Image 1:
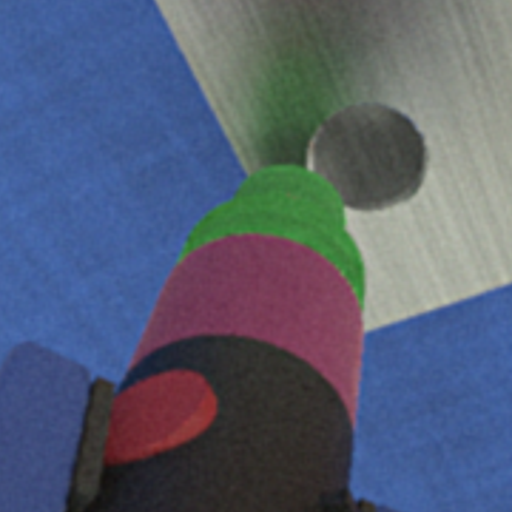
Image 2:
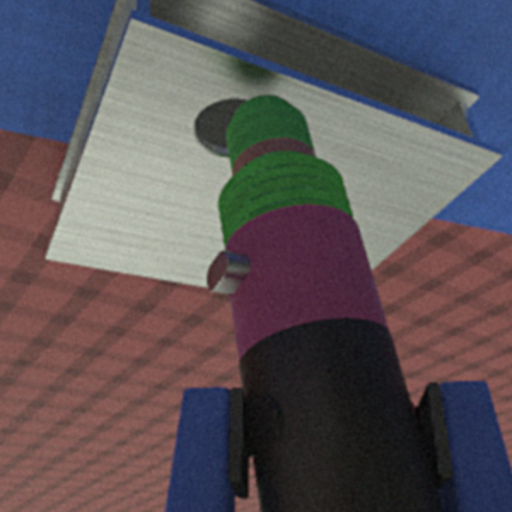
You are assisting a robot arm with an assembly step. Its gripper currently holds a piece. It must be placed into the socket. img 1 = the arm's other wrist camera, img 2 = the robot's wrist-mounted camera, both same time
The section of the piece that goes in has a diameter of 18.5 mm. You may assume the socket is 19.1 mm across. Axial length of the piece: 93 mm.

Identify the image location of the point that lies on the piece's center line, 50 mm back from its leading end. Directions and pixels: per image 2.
[305, 309]

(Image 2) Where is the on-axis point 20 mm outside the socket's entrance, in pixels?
[238, 192]

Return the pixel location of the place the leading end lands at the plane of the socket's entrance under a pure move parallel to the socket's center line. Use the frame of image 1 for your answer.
[294, 182]

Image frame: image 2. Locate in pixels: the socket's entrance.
[233, 129]

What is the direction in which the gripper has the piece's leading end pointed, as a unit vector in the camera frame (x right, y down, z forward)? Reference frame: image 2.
[-0.16, -0.85, 0.50]

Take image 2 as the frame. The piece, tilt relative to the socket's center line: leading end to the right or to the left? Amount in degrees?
left, 4°

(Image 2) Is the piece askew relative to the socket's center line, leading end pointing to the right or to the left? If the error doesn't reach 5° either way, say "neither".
neither

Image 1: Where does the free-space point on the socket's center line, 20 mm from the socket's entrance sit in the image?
[368, 219]

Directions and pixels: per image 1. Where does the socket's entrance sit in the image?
[368, 160]

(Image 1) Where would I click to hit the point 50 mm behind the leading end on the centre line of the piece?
[245, 387]

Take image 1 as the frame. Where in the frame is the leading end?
[291, 206]

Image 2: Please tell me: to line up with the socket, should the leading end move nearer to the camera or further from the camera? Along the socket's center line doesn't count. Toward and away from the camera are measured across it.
further

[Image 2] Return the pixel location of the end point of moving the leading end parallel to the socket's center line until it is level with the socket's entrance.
[260, 93]

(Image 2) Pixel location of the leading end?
[263, 118]
